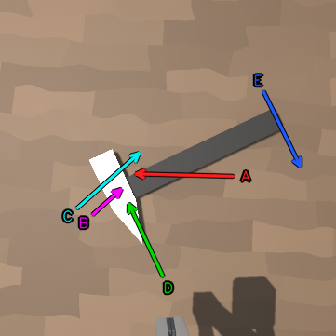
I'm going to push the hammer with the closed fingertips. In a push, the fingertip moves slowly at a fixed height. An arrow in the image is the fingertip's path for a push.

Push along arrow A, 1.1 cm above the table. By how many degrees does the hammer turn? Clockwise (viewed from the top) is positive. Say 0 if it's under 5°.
-46
